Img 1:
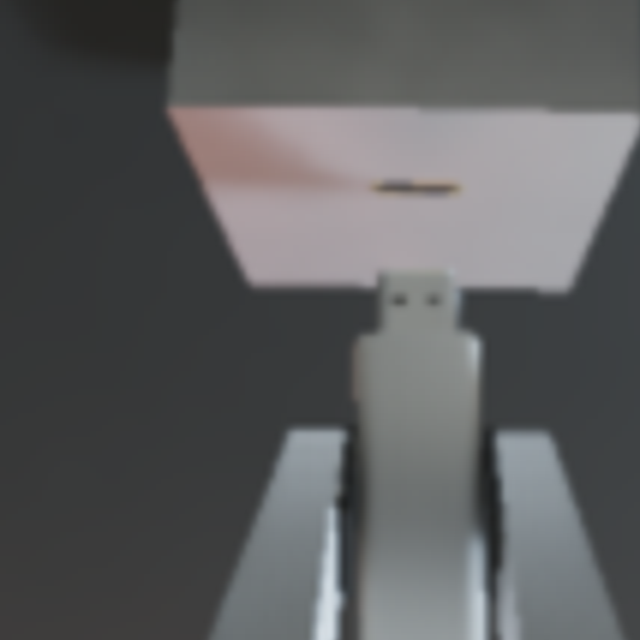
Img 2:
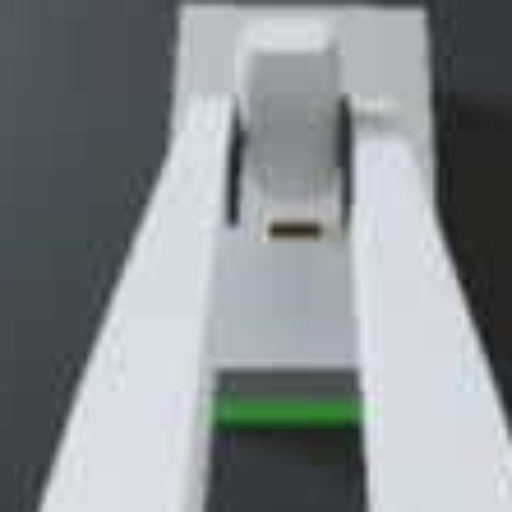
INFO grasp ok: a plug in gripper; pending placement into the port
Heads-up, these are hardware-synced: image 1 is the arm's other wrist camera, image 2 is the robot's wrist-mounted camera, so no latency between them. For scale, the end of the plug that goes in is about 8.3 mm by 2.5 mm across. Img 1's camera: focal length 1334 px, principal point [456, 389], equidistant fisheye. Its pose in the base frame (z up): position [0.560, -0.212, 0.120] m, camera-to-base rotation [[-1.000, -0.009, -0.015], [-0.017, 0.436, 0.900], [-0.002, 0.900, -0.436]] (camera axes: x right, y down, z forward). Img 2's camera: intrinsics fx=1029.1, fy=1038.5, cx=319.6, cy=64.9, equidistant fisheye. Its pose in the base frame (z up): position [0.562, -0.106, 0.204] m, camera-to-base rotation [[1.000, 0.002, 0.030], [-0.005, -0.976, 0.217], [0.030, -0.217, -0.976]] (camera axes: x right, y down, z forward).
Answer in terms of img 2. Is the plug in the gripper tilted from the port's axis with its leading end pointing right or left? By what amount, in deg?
2° right

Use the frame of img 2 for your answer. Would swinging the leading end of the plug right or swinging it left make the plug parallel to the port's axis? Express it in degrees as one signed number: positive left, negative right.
+2

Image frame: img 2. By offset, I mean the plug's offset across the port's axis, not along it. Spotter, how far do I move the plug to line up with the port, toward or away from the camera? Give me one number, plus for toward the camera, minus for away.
+2 mm

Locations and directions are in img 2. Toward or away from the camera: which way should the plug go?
Toward the camera

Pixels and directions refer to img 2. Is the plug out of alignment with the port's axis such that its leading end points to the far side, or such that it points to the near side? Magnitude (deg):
2° to the near side

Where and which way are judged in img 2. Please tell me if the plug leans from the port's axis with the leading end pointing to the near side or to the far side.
near side
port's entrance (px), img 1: [416, 188]
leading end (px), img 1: [416, 271]
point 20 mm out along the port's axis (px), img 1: [413, 374]
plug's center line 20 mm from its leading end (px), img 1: [419, 461]
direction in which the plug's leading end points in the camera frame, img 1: [-0.02, -0.99, 0.13]
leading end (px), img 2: [294, 200]
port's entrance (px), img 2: [295, 230]
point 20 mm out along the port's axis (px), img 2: [296, 184]
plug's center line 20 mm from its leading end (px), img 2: [291, 141]
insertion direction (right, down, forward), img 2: [-0.03, 0.47, 0.88]
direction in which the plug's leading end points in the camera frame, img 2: [0.00, 0.51, 0.86]
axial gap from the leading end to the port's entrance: 9 mm
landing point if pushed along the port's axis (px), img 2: [294, 219]
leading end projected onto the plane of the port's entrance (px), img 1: [417, 193]

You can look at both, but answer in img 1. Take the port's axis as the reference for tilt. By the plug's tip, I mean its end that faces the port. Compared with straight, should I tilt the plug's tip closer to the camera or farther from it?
Farther from the camera.
